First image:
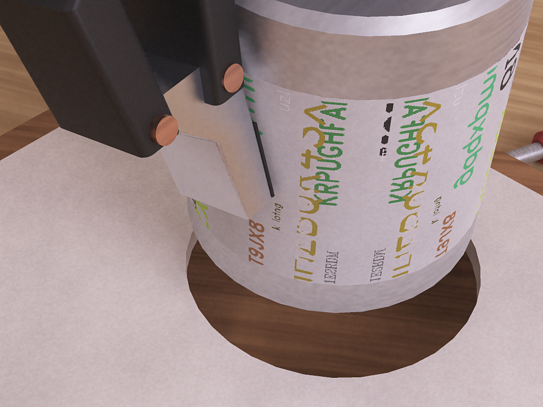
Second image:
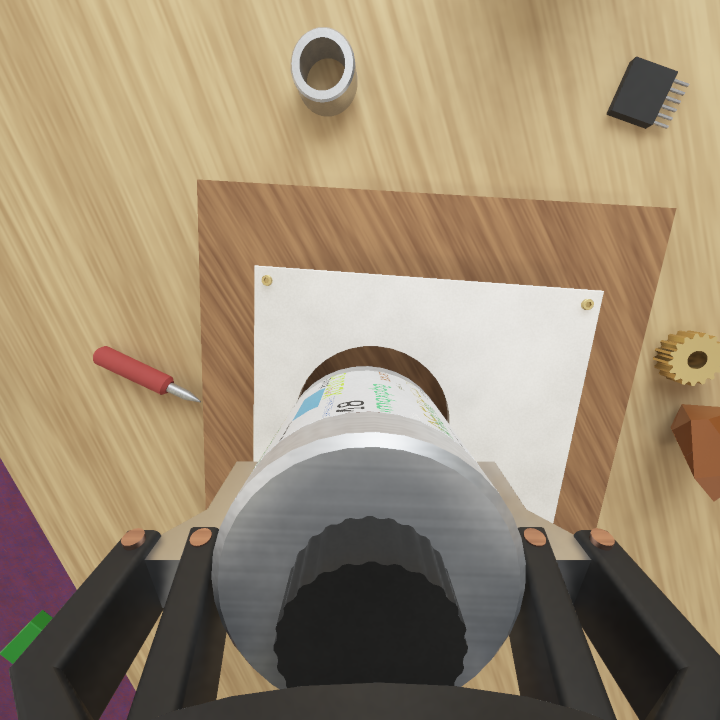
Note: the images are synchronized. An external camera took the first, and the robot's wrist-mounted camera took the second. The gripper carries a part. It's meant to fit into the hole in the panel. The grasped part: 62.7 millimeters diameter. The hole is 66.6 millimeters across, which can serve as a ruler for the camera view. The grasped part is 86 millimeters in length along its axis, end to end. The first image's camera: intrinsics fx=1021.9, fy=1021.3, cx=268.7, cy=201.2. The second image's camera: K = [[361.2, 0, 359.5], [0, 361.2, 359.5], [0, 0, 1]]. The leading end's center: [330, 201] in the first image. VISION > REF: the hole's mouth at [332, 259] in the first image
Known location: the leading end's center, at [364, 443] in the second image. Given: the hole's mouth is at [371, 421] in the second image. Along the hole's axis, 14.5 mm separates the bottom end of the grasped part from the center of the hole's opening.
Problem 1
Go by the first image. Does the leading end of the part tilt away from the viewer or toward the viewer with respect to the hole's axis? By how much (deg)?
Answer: Away, 5 degrees
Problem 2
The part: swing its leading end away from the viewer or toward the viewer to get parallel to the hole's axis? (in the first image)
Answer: Toward
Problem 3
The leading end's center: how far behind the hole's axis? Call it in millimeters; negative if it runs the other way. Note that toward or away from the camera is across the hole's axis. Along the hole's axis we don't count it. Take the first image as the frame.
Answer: 3.6
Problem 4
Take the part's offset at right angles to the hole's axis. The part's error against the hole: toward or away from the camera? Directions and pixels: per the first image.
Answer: Away
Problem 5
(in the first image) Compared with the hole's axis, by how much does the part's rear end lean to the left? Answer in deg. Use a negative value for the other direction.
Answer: -1
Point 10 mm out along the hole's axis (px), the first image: [335, 227]
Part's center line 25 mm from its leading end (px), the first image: [338, 118]
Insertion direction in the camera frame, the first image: [-0.02, 0.73, 0.68]
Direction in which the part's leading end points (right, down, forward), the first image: [-0.02, 0.66, 0.75]
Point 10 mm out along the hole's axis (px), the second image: [370, 431]
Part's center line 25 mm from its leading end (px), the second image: [365, 472]
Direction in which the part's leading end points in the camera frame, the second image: [0.00, -0.16, 0.99]
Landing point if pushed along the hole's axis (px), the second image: [366, 428]
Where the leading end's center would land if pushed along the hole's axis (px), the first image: [326, 247]
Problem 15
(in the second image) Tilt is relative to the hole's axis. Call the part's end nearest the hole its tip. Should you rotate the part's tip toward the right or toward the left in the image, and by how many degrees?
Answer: Toward the right, 4°
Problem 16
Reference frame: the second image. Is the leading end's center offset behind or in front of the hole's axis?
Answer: Behind
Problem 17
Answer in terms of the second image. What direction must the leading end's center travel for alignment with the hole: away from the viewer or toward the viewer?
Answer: Toward
